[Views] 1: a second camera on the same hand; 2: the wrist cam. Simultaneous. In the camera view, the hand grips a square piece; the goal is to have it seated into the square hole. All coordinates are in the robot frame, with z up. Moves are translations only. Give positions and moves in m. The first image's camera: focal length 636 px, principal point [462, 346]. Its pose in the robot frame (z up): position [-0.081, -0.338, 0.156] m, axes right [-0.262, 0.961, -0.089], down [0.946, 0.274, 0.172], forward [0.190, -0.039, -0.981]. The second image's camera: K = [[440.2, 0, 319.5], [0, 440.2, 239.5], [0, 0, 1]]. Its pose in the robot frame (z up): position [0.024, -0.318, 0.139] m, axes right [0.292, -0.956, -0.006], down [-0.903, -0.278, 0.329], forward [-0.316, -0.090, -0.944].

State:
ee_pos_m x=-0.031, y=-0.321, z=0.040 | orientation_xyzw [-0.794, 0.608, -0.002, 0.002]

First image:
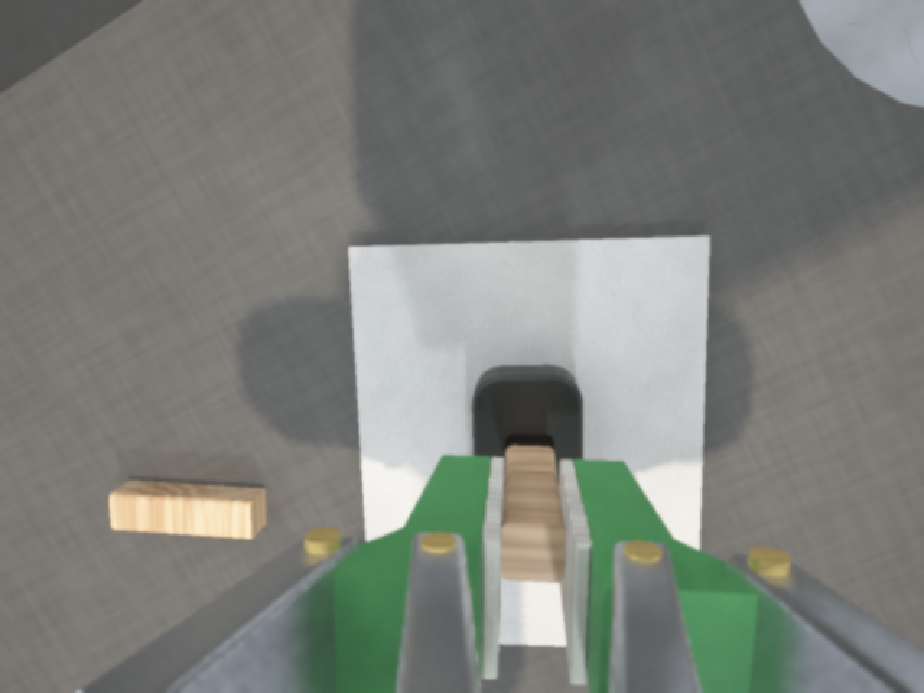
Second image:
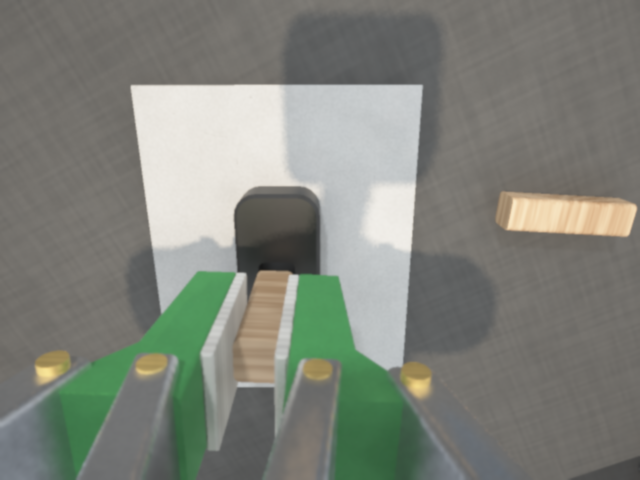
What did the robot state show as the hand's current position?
x=-0.031, y=-0.321, z=0.040
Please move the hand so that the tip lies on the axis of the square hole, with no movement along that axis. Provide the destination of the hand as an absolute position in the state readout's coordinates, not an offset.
x=-0.031, y=-0.321, z=0.040
